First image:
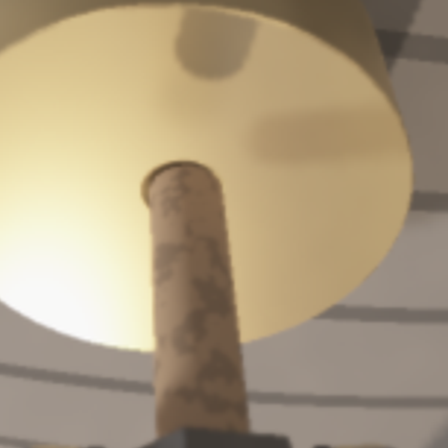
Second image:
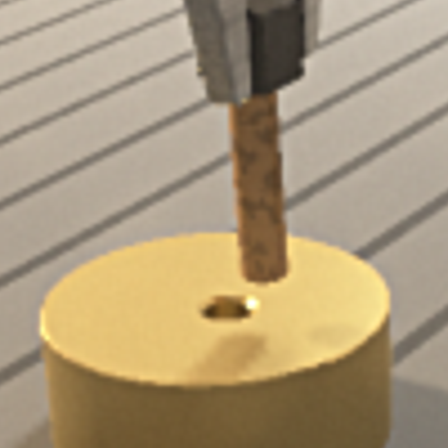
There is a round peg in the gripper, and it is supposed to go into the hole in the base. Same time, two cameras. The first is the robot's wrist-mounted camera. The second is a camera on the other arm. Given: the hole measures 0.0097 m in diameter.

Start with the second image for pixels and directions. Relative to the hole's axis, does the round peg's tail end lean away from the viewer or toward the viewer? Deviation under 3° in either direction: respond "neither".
neither
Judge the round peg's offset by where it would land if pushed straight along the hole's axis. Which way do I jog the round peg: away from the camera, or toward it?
away
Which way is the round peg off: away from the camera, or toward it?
toward
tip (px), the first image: (185, 192)
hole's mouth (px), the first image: (182, 191)
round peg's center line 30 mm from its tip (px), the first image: (200, 398)
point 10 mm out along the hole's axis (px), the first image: (183, 245)
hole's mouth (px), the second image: (227, 307)
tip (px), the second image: (264, 272)
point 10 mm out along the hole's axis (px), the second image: (224, 260)
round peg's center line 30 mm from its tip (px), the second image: (254, 123)
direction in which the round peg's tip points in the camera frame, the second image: [0.08, 0.89, 0.45]
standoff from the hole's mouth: 9 mm
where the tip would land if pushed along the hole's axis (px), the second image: (266, 315)
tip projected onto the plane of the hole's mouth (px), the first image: (185, 145)
